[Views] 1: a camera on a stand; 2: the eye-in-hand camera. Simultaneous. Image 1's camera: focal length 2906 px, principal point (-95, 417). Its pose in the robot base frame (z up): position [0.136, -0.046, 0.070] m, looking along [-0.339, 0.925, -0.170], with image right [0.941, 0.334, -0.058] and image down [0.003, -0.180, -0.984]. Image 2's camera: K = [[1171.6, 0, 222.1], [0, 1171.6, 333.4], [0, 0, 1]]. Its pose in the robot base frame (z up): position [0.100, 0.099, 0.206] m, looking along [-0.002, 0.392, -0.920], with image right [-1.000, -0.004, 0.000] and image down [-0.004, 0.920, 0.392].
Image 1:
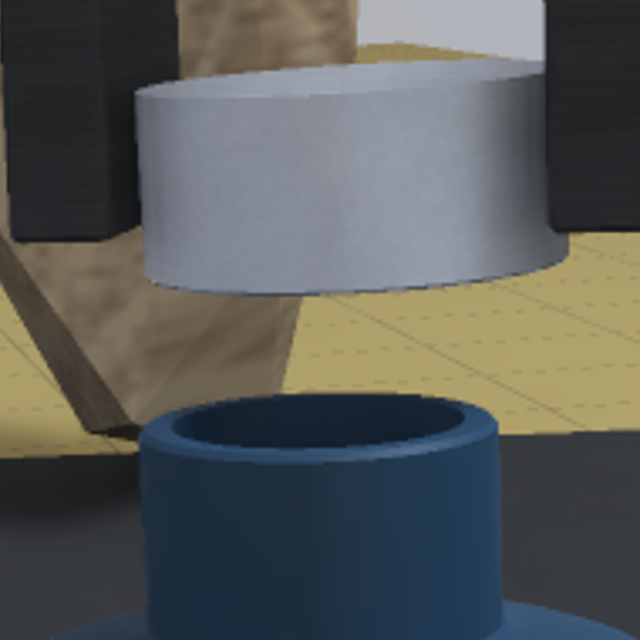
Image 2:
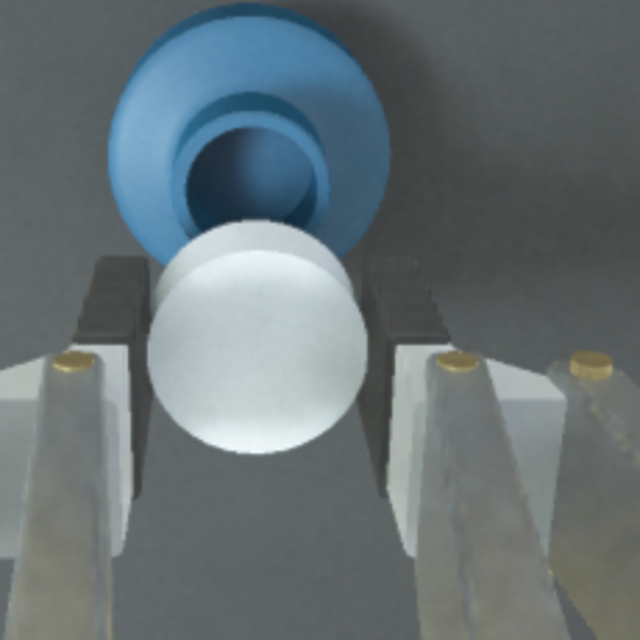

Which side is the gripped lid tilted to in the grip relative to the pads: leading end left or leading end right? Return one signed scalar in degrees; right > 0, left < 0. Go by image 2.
-1

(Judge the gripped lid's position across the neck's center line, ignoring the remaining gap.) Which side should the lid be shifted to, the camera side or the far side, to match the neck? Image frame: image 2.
The camera side, 17.3 mm.

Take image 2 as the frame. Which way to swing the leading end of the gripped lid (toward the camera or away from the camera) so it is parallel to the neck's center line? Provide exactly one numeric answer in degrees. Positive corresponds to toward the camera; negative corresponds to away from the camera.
0
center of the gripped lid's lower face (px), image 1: (355, 265)
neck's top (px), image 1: (316, 421)
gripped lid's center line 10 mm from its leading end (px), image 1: (349, 130)
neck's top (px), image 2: (251, 191)
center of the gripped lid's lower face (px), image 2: (253, 318)
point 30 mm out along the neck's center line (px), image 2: (256, 257)
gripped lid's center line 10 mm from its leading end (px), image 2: (256, 344)
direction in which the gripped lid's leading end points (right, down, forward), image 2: [-0.01, -0.39, 0.92]
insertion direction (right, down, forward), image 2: [0.00, -0.39, 0.92]
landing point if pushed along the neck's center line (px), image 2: (252, 298)
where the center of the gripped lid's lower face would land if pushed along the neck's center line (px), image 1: (358, 379)

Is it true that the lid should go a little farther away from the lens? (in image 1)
No

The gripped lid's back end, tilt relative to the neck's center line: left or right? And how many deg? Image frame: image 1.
left, 1 deg
